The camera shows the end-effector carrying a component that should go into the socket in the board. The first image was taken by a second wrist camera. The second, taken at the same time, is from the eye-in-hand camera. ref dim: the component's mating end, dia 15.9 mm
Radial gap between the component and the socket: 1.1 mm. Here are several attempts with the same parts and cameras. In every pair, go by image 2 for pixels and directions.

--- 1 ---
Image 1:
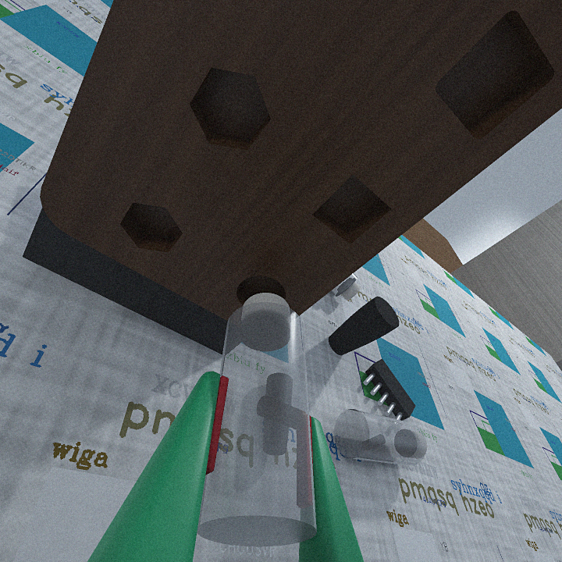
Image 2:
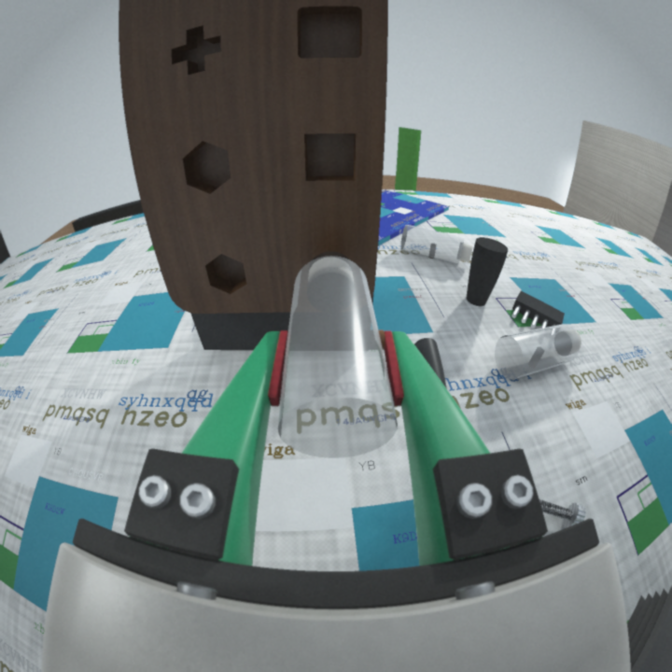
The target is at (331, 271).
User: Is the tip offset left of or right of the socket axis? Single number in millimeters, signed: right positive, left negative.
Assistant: -0.2
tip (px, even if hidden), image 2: (330, 275)
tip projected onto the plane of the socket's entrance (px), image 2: (330, 262)
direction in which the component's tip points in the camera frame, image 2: [-0.04, -0.66, 0.75]

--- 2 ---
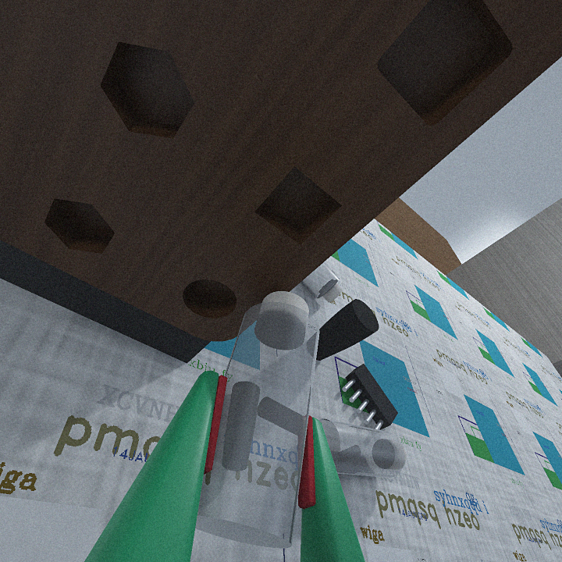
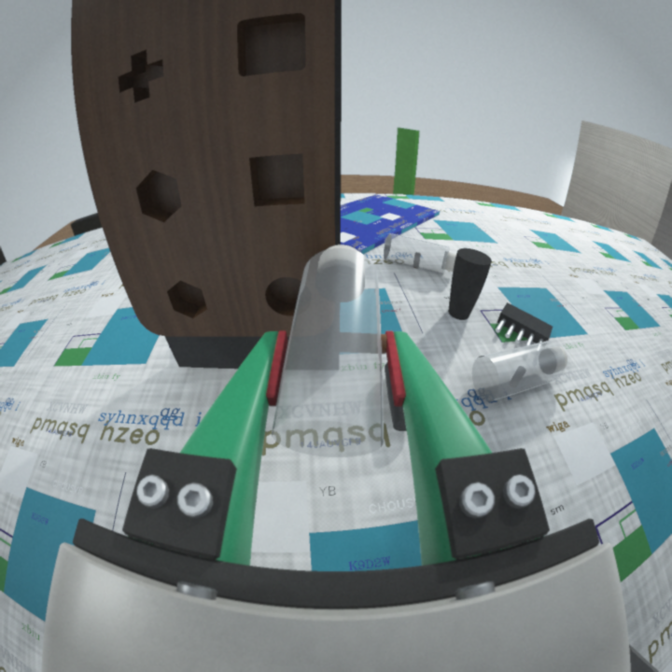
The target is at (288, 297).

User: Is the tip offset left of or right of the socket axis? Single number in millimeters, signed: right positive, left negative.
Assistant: 18.0
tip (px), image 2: (341, 262)
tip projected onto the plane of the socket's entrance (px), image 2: (341, 260)
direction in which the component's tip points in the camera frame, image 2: [0.06, -0.77, 0.63]

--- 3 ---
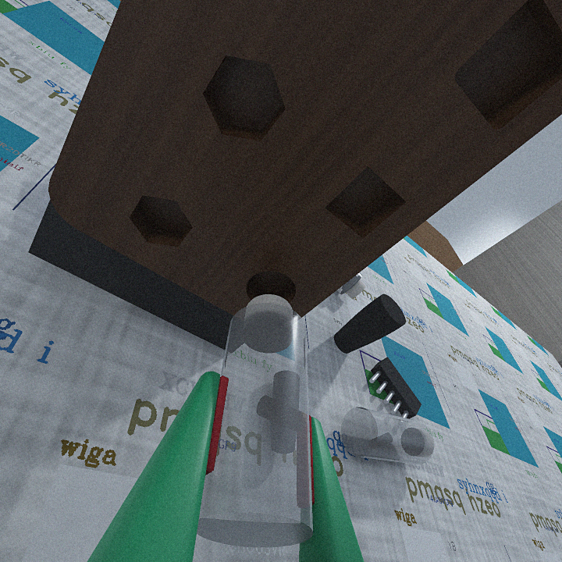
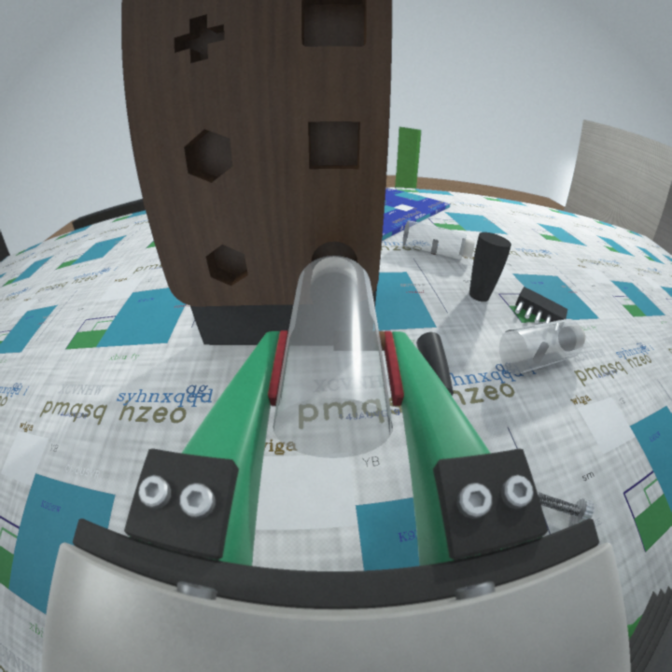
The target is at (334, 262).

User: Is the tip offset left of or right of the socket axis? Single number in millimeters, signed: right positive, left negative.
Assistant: 0.0
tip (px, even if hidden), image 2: (334, 275)
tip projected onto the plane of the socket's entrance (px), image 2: (334, 262)
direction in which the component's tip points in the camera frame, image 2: [0.00, -0.66, 0.75]

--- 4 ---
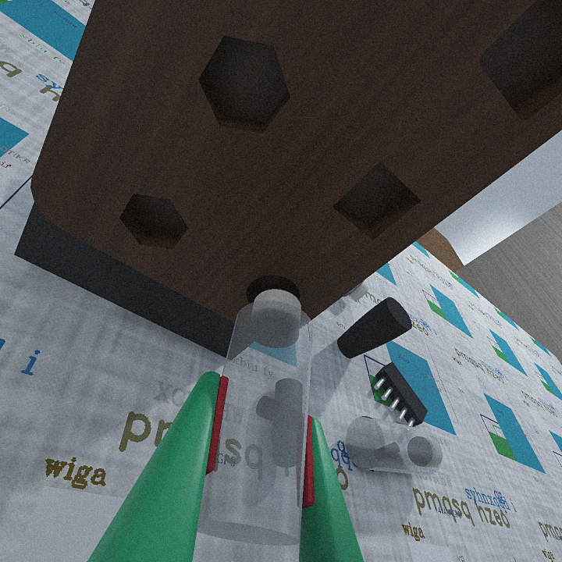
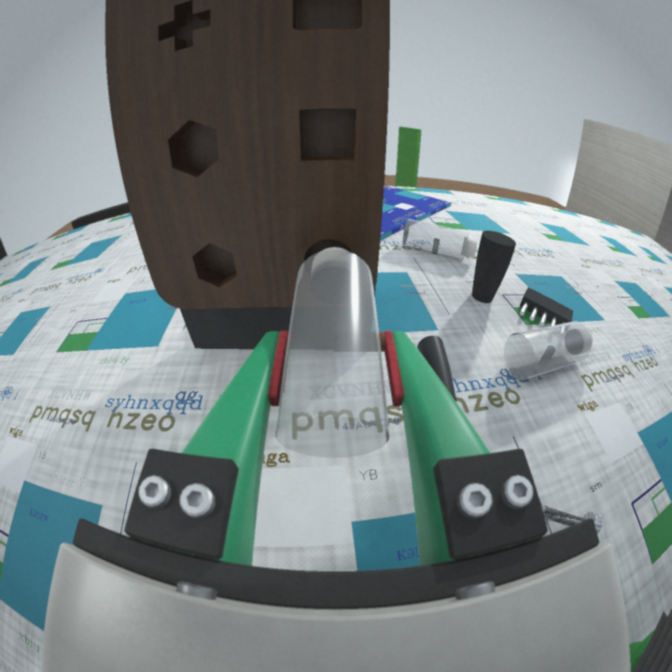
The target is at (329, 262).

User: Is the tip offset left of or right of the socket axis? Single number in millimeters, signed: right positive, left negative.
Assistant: 2.1
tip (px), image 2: (334, 265)
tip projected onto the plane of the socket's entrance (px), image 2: (334, 261)
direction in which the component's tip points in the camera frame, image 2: [0.01, -0.75, 0.66]

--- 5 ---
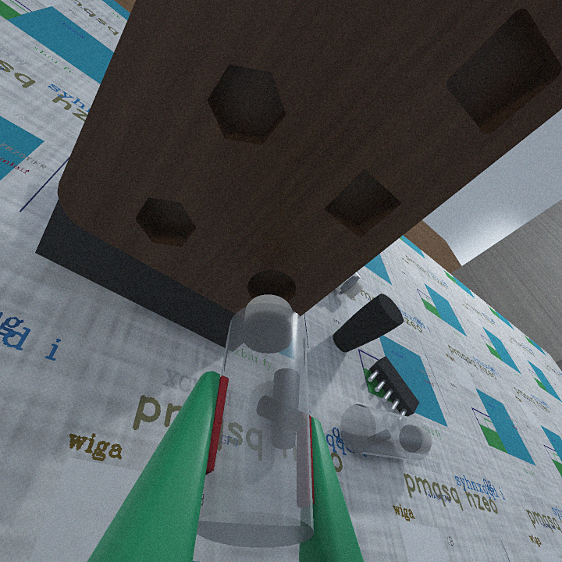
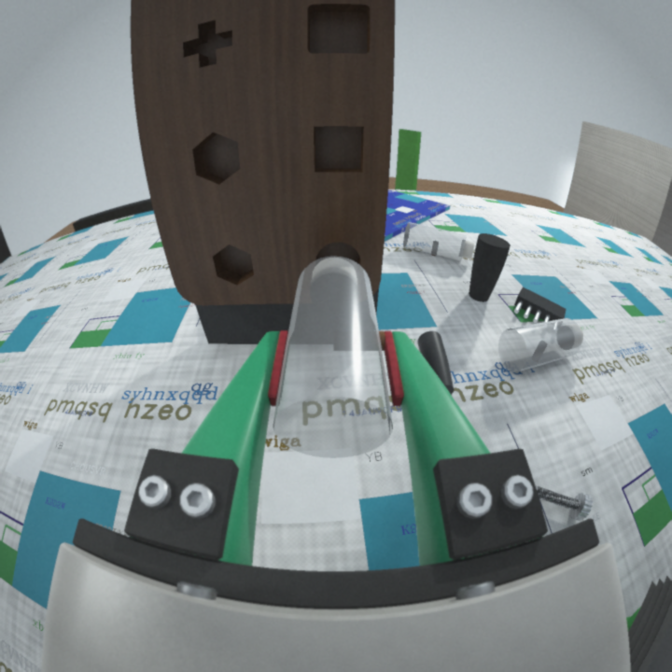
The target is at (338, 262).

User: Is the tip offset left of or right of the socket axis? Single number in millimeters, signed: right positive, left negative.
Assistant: -1.5
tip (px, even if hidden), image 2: (334, 276)
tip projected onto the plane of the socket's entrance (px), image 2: (334, 259)
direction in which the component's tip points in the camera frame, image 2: [0.00, -0.66, 0.75]
